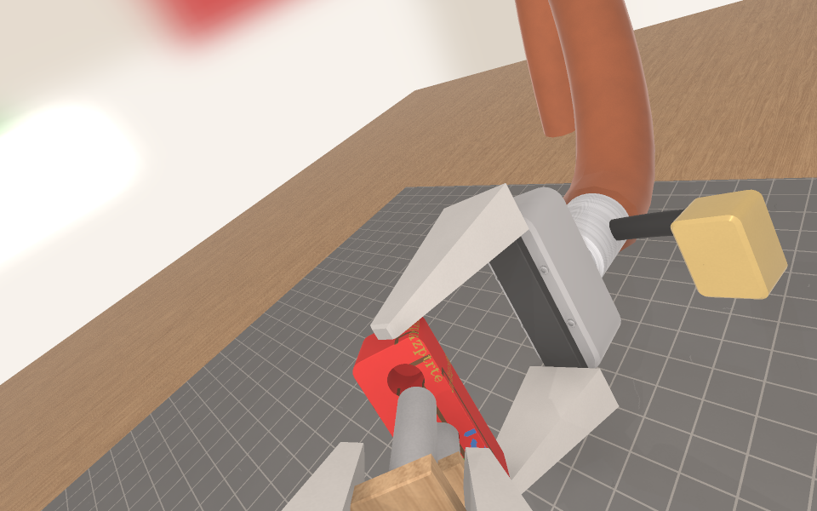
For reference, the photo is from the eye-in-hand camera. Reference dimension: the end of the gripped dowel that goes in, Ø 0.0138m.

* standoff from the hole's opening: 12.4 mm
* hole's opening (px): (405, 380)
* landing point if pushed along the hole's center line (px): (418, 384)
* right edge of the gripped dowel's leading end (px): (436, 405)
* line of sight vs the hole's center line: 31 degrees
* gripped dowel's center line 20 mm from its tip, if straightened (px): (414, 441)
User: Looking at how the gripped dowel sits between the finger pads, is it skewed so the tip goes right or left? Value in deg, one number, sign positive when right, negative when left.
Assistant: 0
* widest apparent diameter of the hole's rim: 37 px
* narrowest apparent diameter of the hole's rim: 33 px
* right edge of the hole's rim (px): (424, 382)
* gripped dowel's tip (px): (417, 403)
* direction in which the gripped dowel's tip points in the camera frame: [0.05, -0.25, 0.97]
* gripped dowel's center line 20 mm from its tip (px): (414, 442)
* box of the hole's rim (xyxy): [387, 363, 424, 397]
